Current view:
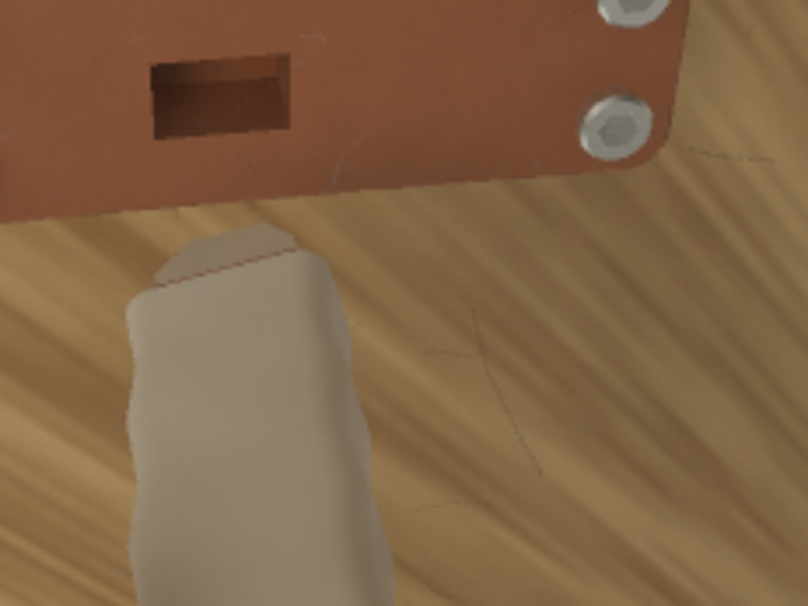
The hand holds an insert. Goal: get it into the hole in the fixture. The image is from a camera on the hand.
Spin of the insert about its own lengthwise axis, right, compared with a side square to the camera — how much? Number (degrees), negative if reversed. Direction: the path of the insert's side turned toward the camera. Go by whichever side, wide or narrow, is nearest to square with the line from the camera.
-11.9
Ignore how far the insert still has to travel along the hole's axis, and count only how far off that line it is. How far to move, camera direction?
1.5 mm toward the camera.
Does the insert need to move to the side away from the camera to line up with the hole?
No
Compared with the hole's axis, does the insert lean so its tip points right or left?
right
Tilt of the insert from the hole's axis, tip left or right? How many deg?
2.7° right
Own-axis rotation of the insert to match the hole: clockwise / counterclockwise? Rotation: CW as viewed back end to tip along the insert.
clockwise
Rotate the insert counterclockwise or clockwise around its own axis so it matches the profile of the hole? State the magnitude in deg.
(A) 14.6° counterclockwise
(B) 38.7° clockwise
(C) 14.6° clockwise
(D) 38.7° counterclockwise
C
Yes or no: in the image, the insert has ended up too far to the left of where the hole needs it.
Yes
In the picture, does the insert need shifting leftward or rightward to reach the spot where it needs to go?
It needs shifting rightward.
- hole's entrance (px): (221, 97)
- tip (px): (232, 249)
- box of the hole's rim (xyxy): [149, 53, 290, 140]
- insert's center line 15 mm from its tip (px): (248, 410)
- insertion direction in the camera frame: [-0.14, -0.63, 0.77]
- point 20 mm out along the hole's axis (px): (254, 263)
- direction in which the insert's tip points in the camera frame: [-0.09, -0.63, 0.77]
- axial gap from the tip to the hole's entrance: 16.3 mm
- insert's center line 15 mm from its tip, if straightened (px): (261, 409)
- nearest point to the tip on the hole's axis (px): (247, 227)
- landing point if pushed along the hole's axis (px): (208, 117)
